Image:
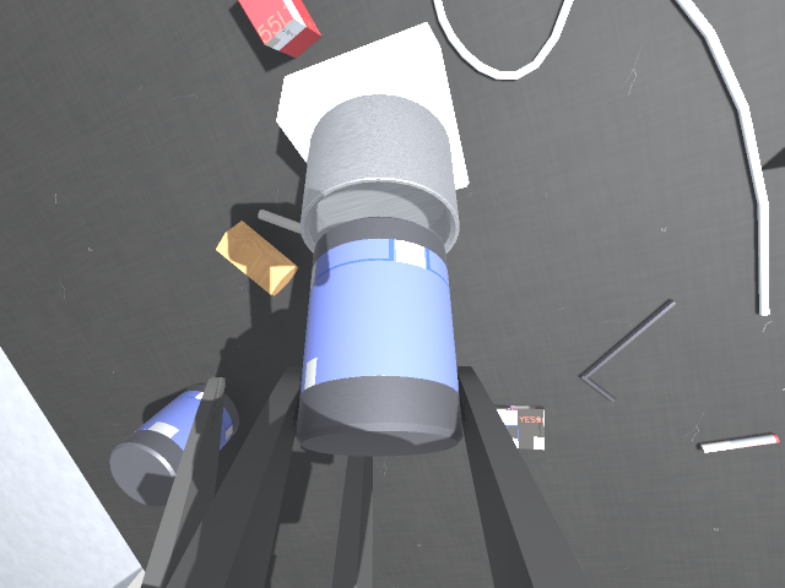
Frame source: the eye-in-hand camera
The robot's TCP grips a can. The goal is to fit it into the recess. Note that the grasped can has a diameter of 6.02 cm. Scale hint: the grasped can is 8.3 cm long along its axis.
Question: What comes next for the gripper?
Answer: It's lined up and straight, so push it straight in.
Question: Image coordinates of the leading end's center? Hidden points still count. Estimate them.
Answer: (380, 255)
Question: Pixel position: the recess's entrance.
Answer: (380, 235)
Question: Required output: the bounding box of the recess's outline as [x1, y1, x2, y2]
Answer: [309, 185, 450, 272]
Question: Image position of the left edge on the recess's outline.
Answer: (309, 235)
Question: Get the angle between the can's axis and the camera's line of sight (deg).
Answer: 56
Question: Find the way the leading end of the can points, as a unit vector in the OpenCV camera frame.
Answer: [-0.01, -0.87, 0.49]
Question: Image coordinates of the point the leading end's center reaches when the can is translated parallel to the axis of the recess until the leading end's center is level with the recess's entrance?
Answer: (380, 235)
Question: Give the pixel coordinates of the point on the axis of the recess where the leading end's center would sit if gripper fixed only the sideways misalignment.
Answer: (380, 255)
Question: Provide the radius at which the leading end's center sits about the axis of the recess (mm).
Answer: 0
